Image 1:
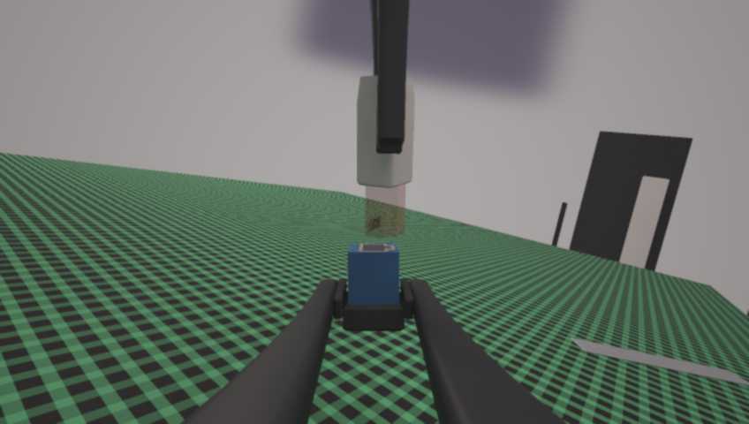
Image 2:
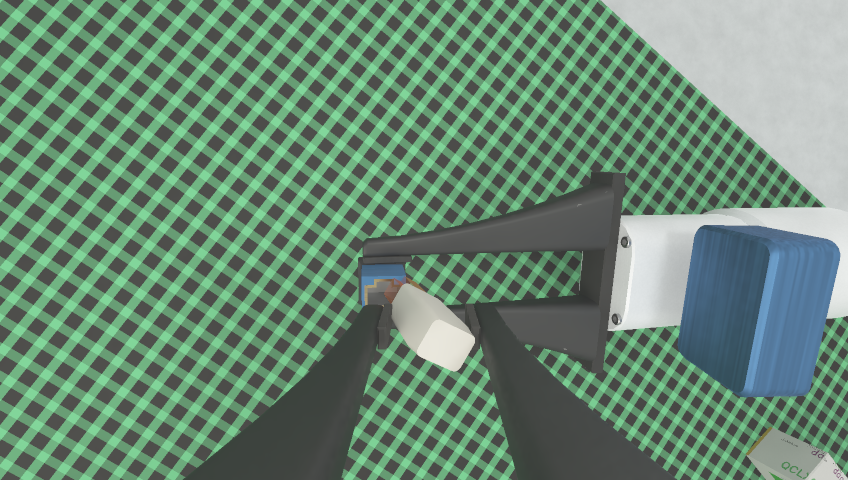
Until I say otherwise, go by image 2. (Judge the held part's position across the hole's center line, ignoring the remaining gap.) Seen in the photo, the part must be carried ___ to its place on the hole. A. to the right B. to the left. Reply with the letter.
B

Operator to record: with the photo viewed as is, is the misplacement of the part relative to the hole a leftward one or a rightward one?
Rightward

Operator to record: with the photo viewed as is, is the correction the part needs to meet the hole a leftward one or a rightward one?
Leftward

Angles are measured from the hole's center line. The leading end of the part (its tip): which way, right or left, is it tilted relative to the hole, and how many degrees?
Left, 10°

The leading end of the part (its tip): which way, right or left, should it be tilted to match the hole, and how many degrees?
Right, 10°

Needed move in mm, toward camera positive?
-2.1 mm

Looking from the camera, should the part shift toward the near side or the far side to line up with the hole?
Far side

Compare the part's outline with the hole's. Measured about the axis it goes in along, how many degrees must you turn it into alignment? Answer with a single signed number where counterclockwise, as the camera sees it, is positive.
+31 degrees

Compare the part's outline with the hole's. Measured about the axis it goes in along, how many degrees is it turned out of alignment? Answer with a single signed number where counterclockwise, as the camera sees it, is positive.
-31 degrees

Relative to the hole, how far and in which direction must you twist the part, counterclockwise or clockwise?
Twist it 31° counterclockwise.
